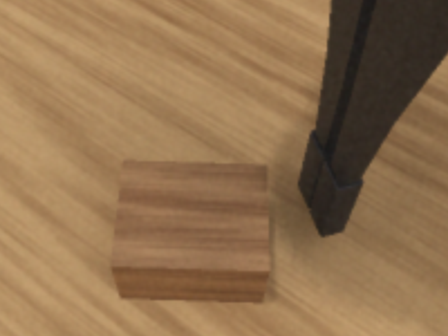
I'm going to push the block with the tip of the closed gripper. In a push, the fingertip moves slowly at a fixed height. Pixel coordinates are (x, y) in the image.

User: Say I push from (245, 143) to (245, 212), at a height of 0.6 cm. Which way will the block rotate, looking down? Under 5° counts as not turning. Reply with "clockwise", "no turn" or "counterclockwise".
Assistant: clockwise
